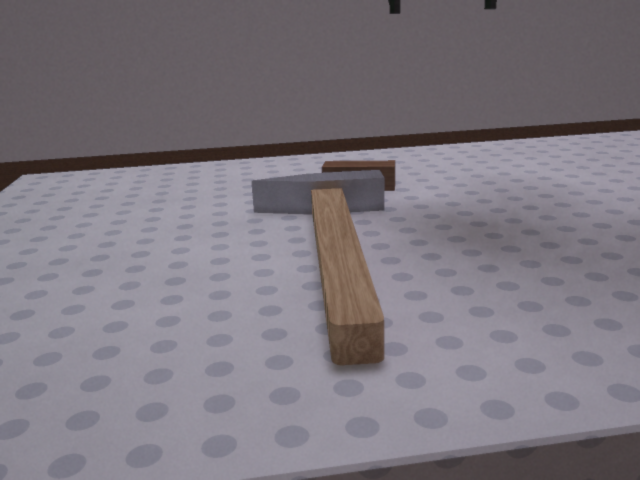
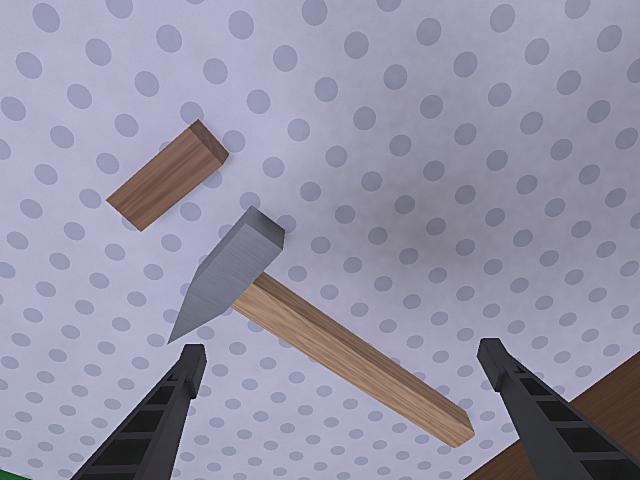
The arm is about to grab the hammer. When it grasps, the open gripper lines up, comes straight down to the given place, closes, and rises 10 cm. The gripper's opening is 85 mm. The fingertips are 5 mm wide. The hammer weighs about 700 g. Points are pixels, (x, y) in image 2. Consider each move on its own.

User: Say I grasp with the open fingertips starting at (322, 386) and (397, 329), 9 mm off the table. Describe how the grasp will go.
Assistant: It swings in the fingers, since they grip too far from its center of mass.

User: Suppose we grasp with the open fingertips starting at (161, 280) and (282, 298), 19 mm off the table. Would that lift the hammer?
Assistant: No

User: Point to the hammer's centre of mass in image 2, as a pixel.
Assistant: (246, 285)
